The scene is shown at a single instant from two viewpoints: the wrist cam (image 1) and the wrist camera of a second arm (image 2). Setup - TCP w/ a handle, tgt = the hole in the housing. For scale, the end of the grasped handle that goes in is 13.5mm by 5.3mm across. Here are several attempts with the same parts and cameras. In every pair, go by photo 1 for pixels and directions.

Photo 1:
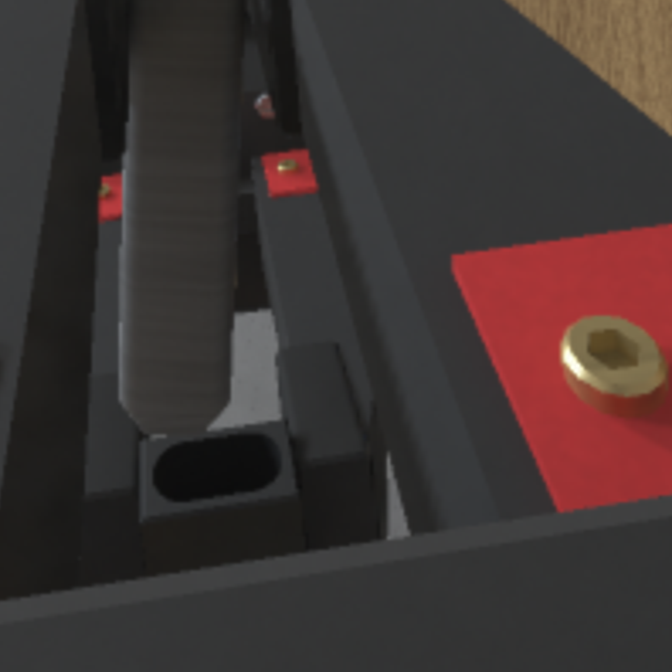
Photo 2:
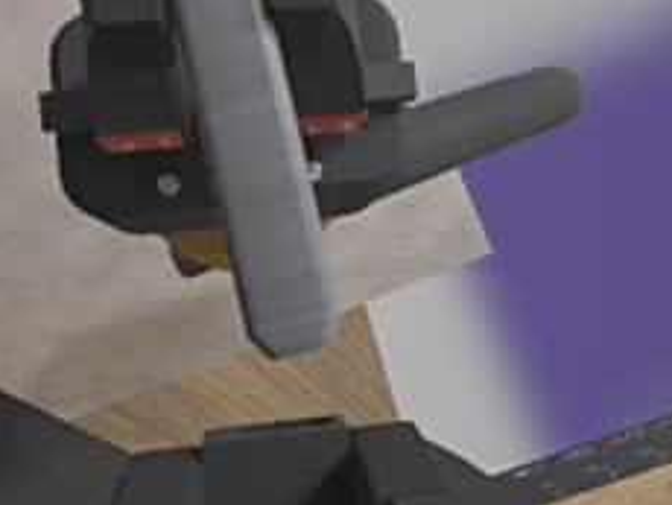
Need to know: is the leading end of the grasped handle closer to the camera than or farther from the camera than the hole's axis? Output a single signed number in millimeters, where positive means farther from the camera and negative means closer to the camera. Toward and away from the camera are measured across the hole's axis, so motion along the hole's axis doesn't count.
-2

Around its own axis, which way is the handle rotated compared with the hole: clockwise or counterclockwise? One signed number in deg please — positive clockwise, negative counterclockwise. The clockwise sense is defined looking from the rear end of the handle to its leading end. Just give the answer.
4

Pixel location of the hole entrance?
(217, 466)

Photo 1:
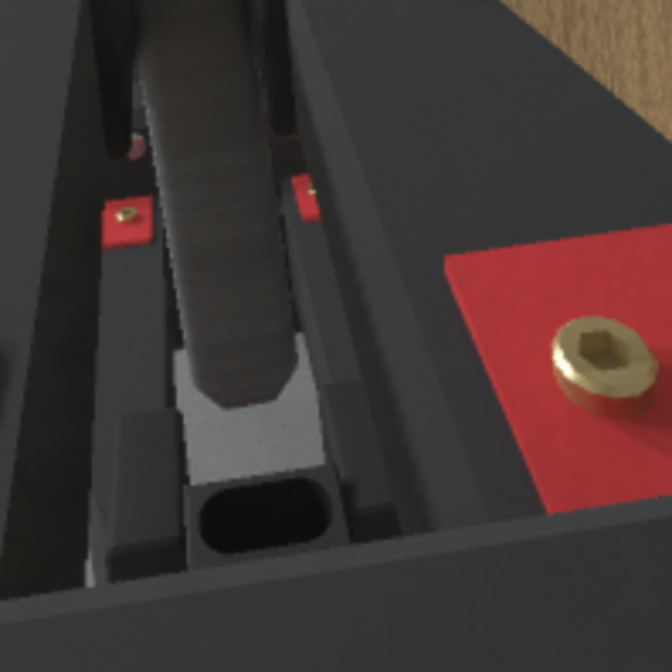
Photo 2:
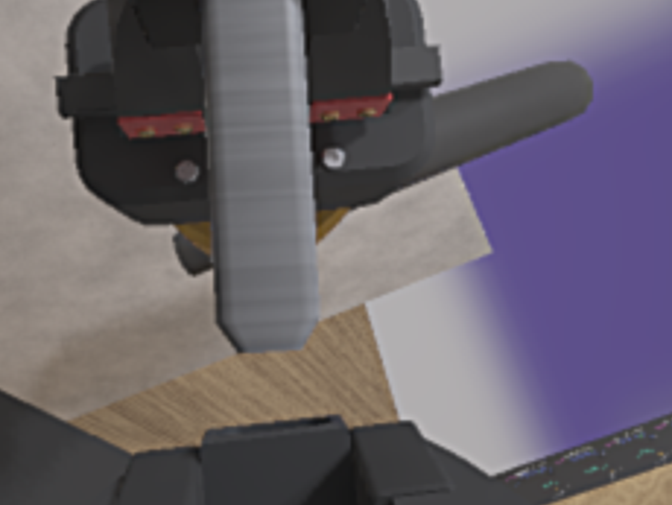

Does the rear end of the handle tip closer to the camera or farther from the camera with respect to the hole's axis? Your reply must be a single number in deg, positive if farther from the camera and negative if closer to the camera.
-3

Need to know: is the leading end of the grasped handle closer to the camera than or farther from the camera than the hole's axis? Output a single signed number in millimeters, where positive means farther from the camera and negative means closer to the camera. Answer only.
6

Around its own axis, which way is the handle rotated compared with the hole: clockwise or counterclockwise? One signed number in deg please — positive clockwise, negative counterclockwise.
0

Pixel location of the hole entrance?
(265, 514)

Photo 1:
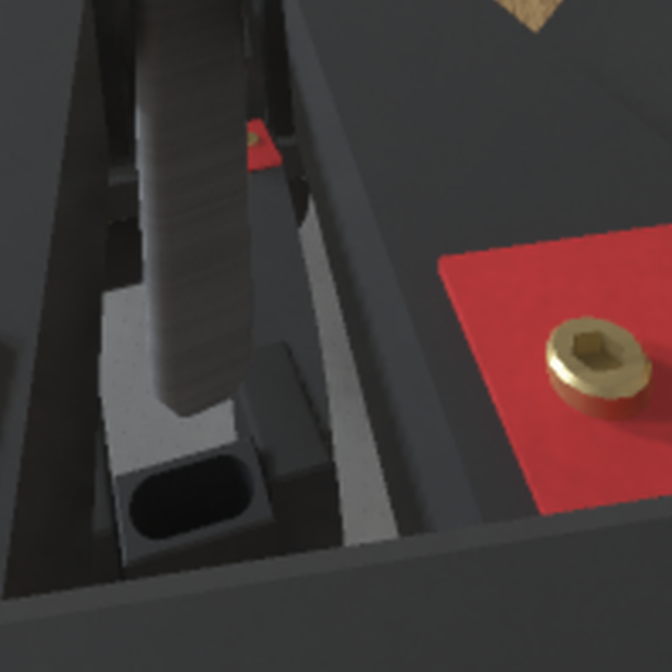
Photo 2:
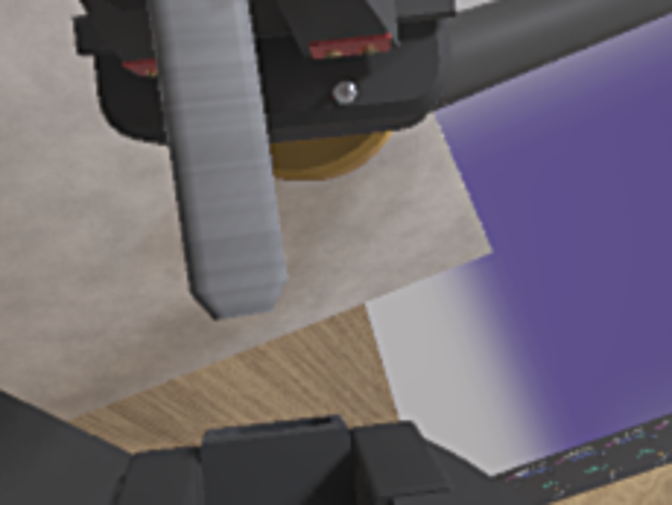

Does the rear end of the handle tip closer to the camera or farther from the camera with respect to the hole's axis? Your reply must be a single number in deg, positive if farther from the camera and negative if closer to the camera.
3

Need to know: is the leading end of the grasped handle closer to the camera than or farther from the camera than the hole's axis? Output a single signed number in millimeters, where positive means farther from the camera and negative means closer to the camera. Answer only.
0

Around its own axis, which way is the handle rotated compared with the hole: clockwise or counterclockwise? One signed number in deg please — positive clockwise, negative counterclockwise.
-11

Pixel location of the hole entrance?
(192, 495)

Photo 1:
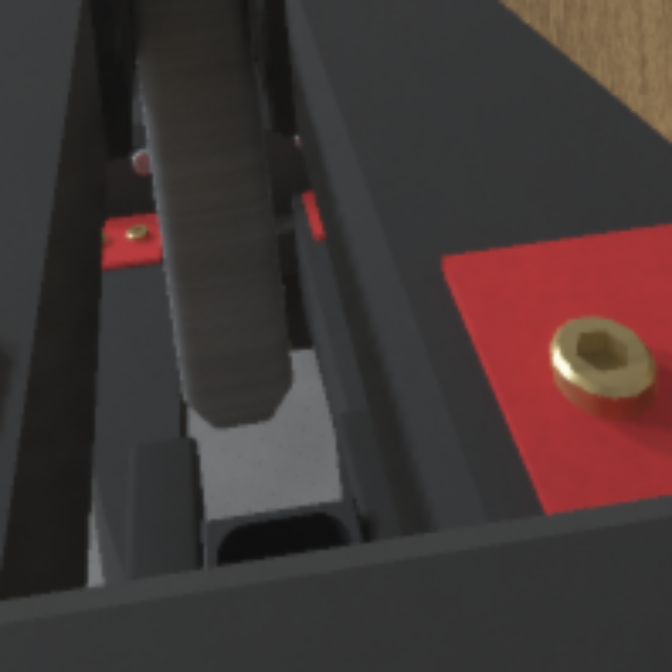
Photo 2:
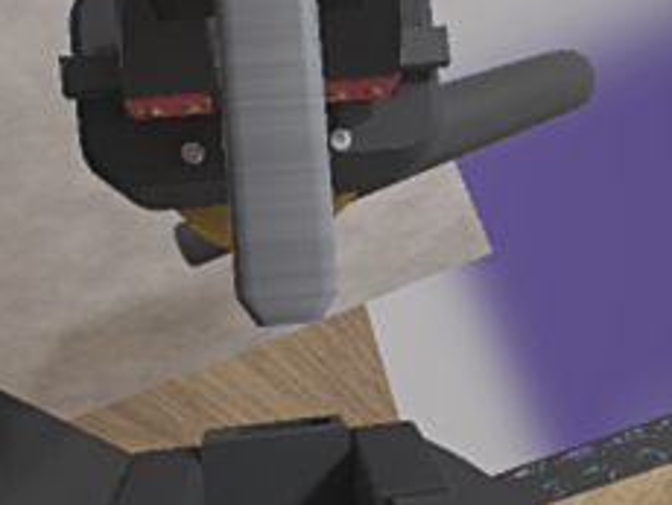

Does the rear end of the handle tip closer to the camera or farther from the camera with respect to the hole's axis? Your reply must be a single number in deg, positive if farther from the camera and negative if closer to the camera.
0

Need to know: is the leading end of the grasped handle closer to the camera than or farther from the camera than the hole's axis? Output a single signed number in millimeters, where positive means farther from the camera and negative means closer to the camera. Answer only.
5

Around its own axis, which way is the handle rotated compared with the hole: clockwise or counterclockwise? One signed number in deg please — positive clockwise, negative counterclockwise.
0

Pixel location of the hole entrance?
(284, 551)

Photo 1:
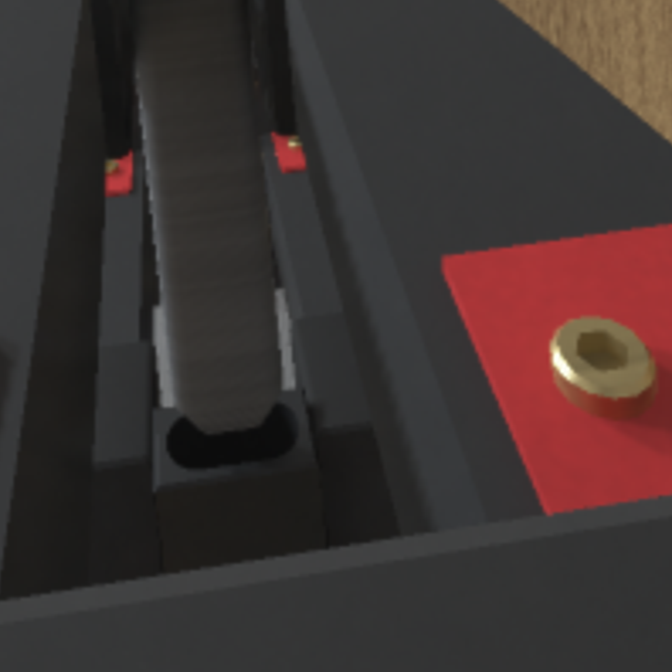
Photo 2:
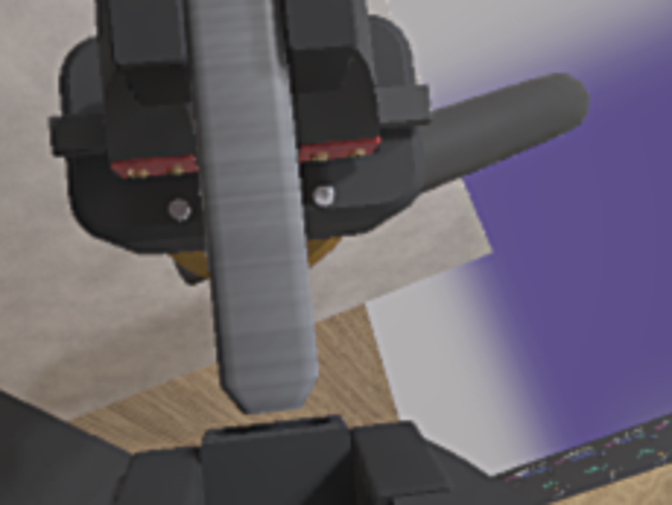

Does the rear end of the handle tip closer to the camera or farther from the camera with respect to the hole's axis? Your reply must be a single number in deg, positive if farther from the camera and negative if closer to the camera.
0

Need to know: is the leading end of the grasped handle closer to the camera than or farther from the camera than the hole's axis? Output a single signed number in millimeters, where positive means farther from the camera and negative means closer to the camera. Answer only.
0

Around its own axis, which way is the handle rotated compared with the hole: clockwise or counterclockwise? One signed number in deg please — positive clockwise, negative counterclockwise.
0

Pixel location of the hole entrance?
(232, 434)

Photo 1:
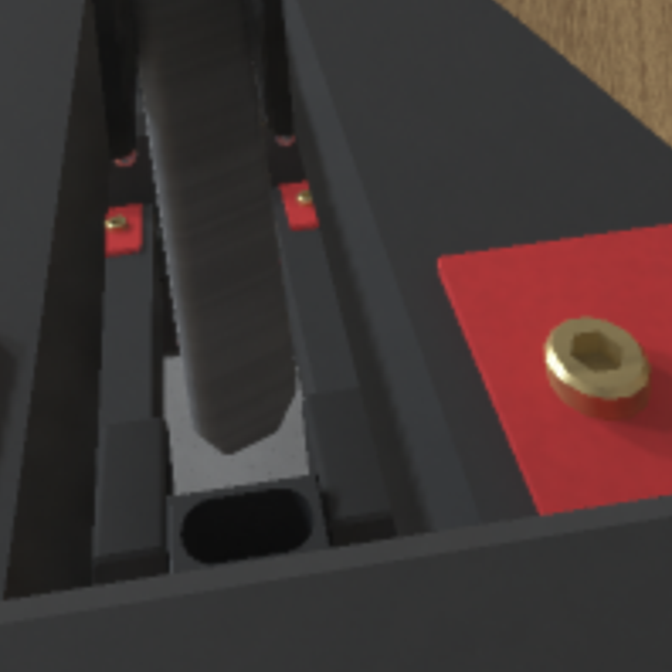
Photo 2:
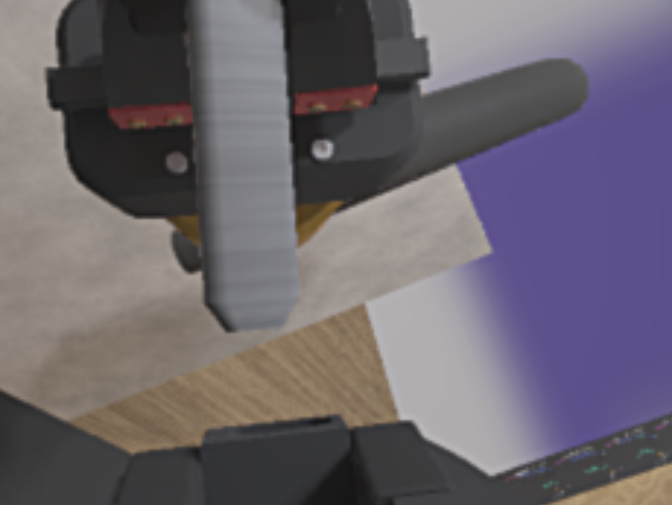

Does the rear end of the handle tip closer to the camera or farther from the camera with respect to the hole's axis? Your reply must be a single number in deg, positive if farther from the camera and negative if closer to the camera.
3

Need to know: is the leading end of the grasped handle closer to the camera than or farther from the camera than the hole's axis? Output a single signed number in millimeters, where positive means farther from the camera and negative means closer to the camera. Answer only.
-1

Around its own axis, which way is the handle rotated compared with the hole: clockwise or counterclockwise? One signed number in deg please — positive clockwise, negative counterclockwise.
-20

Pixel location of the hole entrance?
(247, 524)
